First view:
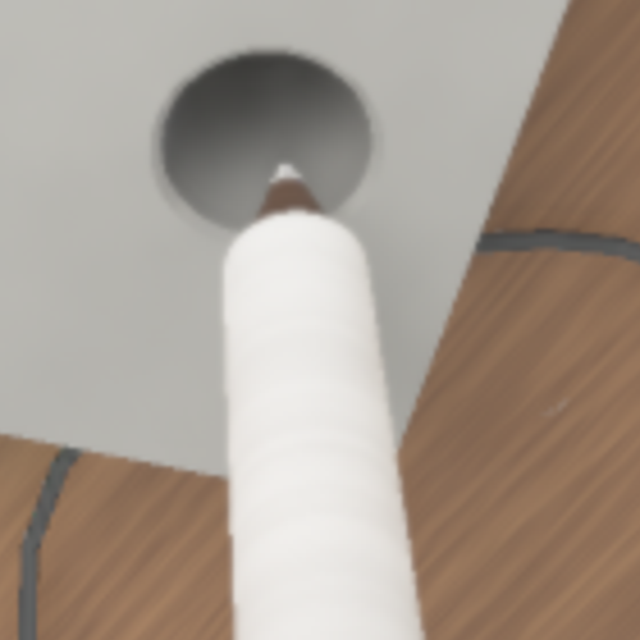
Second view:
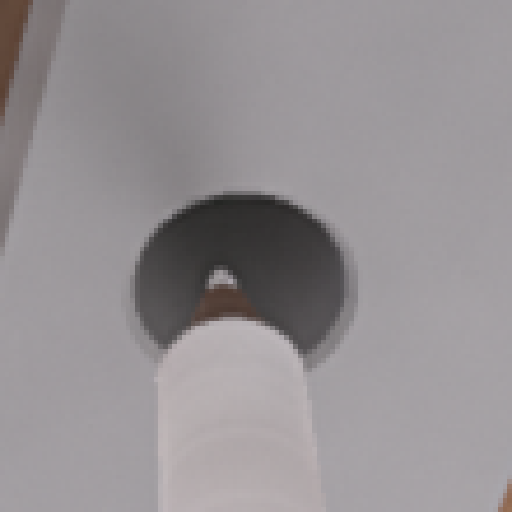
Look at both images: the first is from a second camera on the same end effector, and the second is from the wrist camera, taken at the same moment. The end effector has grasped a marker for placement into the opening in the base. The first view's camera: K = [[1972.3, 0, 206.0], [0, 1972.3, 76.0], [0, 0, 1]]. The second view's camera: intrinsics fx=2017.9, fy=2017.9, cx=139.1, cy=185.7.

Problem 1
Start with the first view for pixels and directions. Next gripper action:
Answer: It's lined up and straight, so push it straight in.
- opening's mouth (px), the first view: [266, 151]
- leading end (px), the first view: [286, 170]
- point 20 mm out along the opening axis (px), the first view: [275, 271]
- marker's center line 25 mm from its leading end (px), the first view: [300, 325]
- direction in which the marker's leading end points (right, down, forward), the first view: [-0.01, -0.47, 0.88]
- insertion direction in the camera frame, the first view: [-0.01, -0.47, 0.88]
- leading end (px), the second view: [221, 275]
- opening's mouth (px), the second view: [240, 292]
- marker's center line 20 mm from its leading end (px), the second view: [232, 399]
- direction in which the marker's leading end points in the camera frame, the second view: [-0.01, -0.47, 0.88]
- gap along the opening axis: 0.1 mm
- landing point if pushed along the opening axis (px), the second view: [221, 274]
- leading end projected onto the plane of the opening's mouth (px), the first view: [286, 169]
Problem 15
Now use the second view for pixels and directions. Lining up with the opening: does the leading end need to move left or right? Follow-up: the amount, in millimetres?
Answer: 1.6 mm right
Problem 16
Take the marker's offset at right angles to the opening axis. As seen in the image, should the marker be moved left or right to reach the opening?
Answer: Right
